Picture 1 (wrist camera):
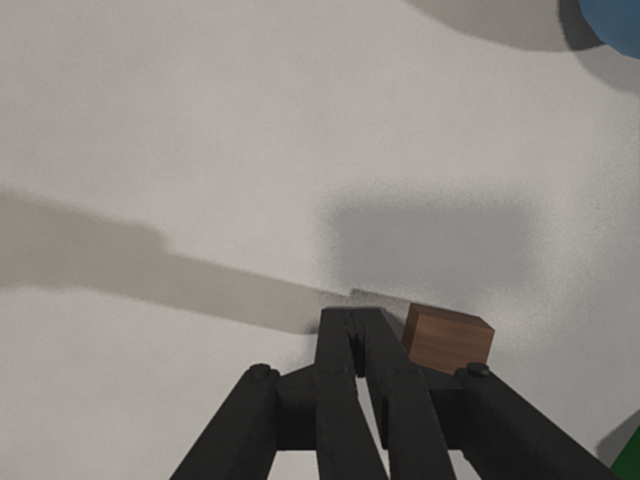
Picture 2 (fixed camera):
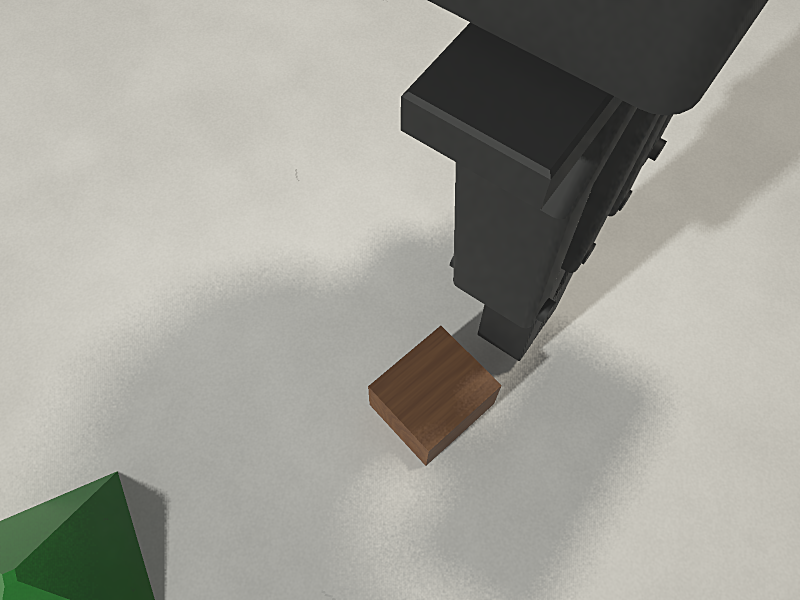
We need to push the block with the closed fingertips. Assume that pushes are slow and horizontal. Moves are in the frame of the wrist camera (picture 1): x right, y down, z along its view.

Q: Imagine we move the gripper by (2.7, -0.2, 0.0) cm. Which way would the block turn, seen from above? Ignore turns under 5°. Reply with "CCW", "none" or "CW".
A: CW
